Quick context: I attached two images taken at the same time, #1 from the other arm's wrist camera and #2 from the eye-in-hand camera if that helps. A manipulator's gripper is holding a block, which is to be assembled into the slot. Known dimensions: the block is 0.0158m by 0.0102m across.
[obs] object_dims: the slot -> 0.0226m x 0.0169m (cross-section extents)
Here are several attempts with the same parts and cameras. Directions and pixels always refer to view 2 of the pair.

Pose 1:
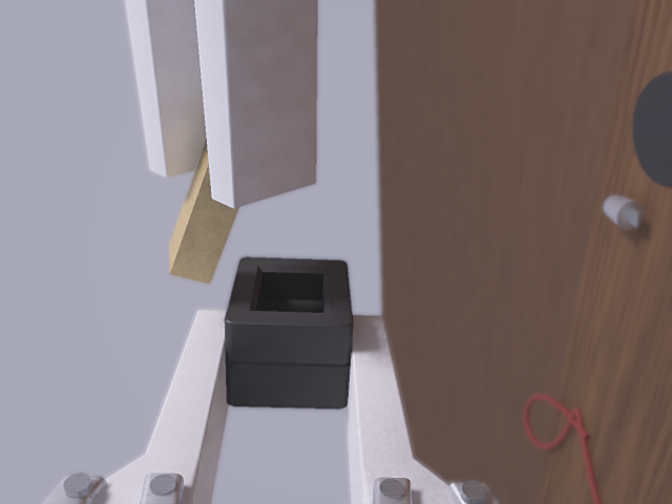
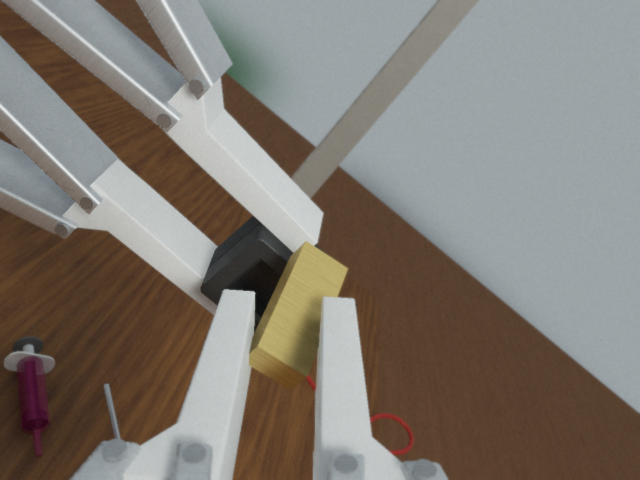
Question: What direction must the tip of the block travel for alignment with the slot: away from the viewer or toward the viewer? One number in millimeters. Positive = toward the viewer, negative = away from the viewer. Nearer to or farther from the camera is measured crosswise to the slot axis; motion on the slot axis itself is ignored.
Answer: -21.6
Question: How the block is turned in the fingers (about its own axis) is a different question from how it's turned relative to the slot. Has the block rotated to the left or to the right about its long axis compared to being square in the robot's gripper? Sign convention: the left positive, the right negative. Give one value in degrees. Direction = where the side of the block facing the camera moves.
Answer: -27
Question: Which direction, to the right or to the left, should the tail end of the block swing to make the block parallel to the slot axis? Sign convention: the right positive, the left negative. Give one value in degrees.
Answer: +12
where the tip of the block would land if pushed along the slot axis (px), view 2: (320, 251)

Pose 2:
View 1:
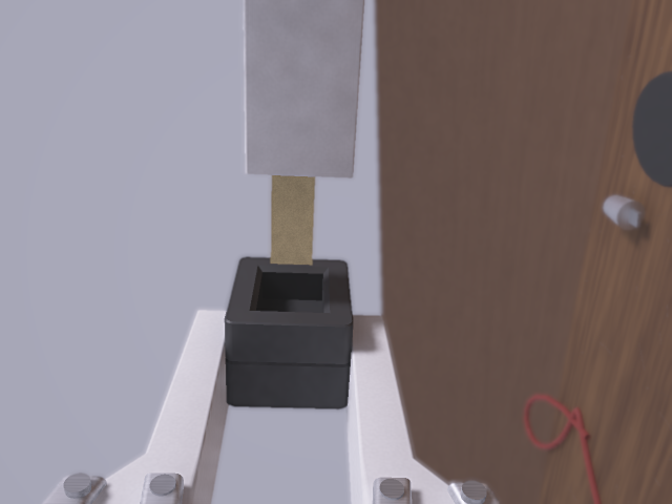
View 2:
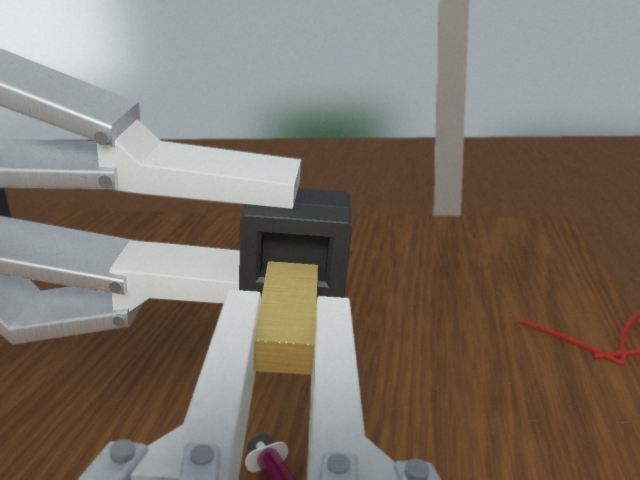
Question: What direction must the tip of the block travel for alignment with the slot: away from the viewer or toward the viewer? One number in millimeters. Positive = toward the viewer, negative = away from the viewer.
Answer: 0.0
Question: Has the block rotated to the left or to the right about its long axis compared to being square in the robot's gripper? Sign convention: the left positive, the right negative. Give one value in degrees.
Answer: 0
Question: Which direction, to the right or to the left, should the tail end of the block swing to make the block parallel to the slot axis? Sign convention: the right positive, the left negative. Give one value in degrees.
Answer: 0
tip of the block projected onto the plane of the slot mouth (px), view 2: (293, 260)

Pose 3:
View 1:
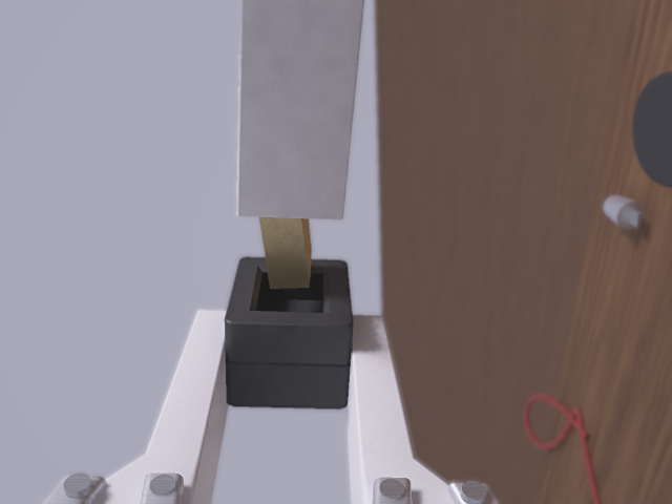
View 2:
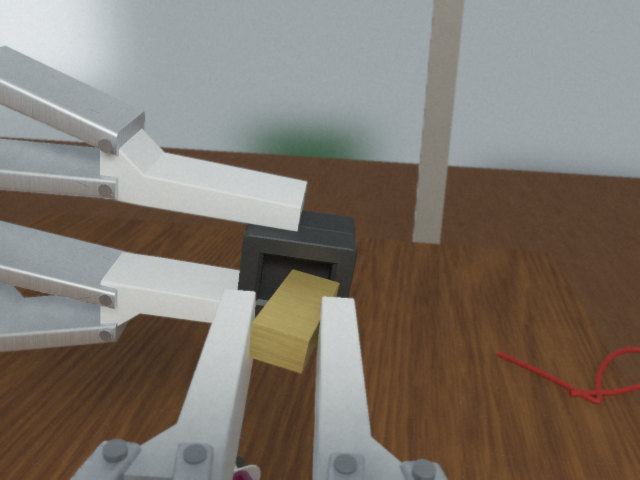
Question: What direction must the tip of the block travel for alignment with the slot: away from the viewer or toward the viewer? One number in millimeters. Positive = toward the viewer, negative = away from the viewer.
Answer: +0.3
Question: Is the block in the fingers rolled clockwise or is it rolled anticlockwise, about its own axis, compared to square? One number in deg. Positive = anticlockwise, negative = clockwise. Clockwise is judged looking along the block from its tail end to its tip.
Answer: -8
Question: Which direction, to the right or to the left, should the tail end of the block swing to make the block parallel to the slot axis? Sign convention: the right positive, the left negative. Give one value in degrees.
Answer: +13
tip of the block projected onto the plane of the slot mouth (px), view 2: (313, 286)

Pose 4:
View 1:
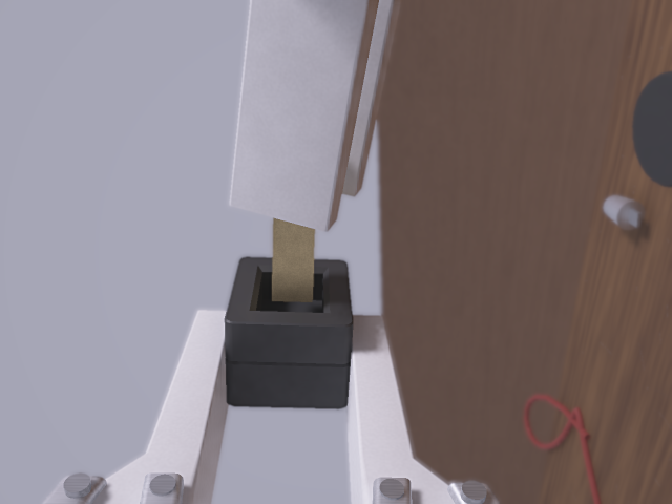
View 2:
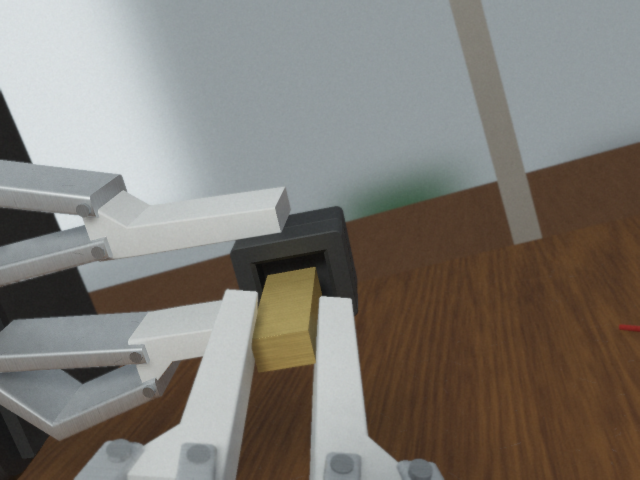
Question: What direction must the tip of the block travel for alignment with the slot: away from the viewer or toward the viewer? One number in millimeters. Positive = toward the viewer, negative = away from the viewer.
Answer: +0.4
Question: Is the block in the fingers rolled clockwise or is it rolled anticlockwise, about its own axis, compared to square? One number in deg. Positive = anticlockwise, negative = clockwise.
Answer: +16
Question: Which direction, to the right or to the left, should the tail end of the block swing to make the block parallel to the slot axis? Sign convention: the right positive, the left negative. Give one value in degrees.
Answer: 0
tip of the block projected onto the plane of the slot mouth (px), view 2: (295, 284)
